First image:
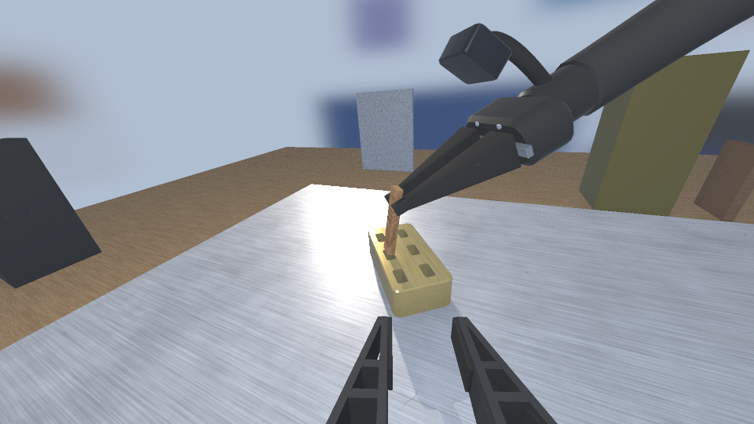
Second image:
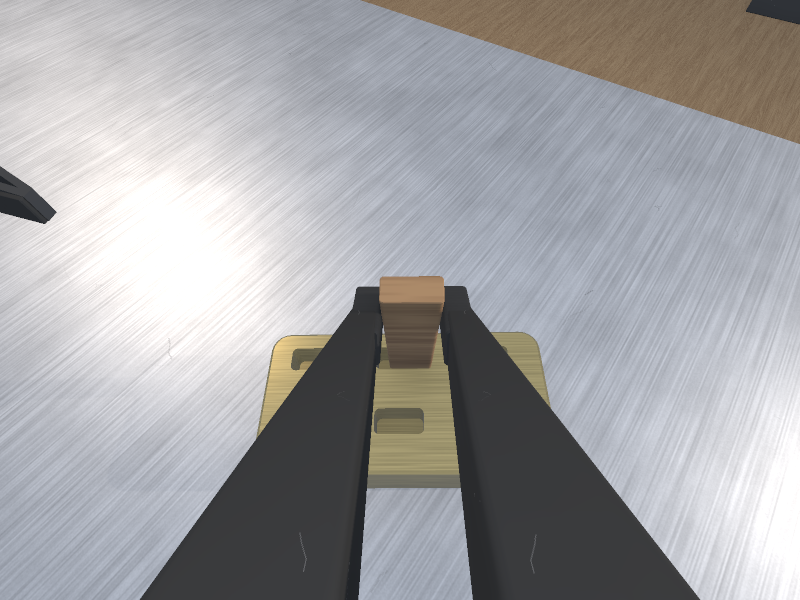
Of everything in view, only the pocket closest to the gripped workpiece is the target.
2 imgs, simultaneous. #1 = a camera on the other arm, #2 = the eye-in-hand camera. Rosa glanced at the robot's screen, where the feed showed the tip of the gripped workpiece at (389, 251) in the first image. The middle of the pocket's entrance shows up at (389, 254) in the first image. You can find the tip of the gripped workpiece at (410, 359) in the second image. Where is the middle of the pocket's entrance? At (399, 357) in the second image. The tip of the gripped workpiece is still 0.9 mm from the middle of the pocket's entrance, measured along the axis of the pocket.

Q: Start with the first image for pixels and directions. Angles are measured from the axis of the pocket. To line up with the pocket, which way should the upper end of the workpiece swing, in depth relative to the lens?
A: Toward the lens
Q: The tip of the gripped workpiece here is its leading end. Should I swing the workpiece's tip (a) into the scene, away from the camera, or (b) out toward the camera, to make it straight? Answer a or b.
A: a
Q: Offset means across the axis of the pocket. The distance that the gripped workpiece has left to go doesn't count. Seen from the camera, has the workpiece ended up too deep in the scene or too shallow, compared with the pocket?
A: Too deep
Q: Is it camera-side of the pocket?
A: No.
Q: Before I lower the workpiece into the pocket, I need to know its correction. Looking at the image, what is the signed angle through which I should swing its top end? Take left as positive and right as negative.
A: 9°
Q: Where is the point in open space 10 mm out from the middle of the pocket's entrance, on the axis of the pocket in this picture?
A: (388, 246)
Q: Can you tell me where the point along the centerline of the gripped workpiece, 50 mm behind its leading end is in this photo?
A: (394, 208)
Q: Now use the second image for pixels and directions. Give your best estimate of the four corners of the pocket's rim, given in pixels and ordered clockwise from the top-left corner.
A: (376, 347), (421, 346), (422, 368), (375, 369)
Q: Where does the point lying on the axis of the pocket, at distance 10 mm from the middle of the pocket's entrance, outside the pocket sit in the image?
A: (398, 347)
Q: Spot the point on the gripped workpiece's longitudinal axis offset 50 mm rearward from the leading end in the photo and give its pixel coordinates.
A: (411, 318)
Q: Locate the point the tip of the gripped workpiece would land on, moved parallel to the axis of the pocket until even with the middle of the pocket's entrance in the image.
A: (410, 360)
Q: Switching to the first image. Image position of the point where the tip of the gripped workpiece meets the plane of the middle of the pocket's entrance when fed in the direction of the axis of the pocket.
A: (389, 251)
